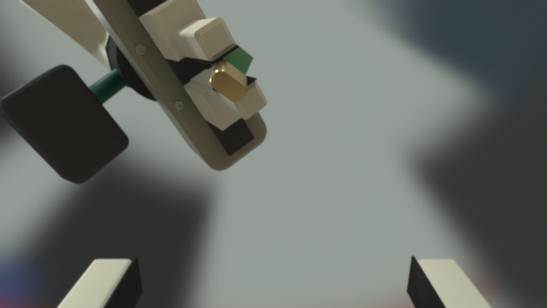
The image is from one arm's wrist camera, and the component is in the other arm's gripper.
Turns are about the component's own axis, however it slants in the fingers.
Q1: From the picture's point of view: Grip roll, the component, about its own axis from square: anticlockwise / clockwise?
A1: Anticlockwise
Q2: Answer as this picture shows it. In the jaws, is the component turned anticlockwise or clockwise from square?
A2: Anticlockwise
